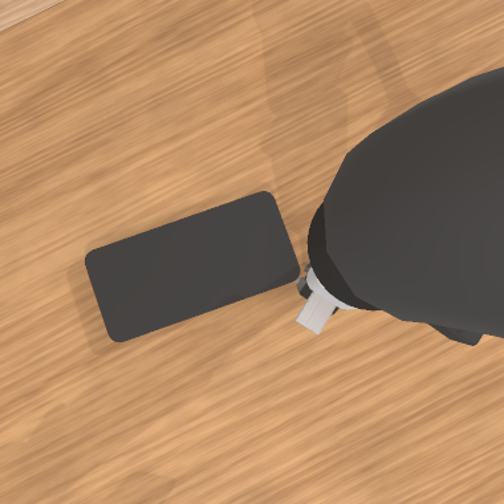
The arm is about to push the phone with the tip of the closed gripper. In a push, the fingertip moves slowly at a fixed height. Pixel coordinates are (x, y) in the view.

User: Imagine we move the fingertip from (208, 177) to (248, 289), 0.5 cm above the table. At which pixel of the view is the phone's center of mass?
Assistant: (192, 266)

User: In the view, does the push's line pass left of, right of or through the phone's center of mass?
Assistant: Right of it

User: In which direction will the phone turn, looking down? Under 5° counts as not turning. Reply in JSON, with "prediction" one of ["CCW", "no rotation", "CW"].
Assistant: {"prediction": "CW"}
